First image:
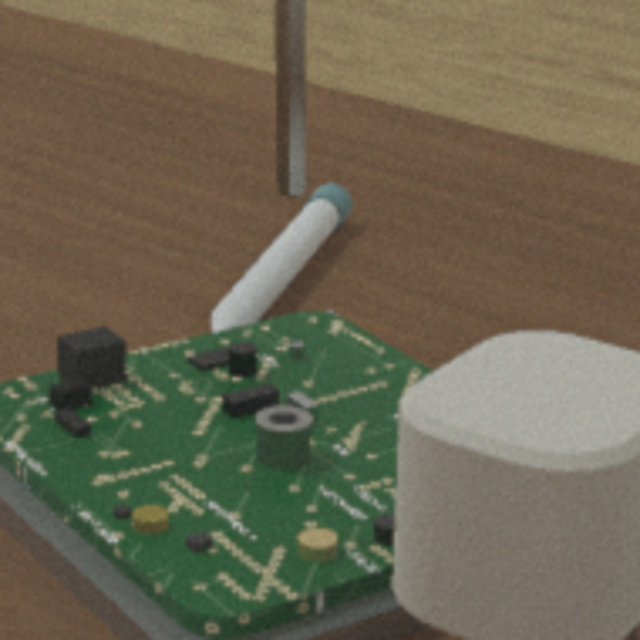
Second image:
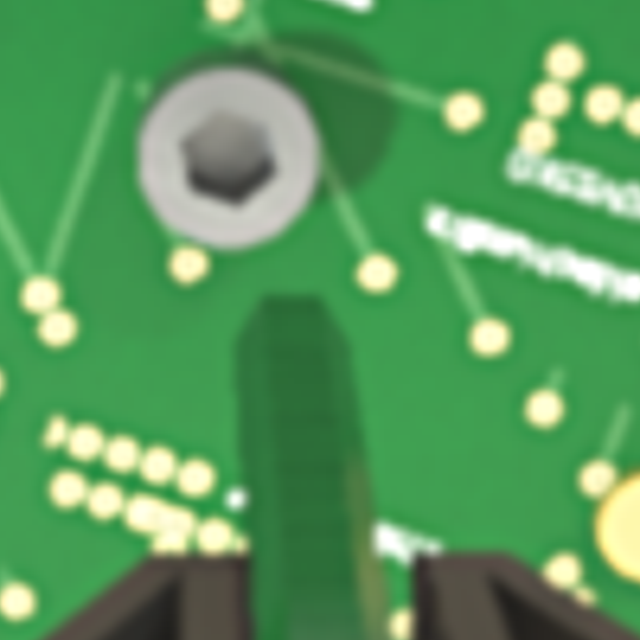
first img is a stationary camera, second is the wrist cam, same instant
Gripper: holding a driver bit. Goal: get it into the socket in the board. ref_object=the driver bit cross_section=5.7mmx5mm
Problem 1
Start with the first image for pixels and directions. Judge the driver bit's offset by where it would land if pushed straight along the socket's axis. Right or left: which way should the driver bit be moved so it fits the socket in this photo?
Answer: left

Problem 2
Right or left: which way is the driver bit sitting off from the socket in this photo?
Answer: right

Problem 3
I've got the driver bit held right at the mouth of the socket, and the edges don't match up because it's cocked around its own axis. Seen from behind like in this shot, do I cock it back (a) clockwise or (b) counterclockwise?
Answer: a

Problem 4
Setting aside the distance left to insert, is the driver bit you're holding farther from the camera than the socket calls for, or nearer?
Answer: Nearer

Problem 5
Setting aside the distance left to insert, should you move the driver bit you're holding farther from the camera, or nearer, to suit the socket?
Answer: Farther
